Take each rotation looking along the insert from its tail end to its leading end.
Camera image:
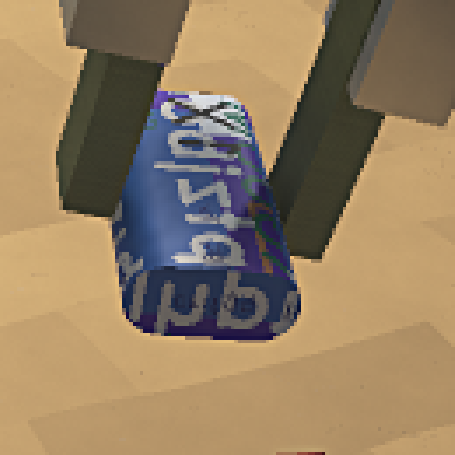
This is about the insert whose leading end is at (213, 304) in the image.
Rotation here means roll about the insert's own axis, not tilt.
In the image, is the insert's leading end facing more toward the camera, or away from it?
Toward
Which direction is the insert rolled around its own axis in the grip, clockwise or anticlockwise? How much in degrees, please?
8.8 degrees clockwise
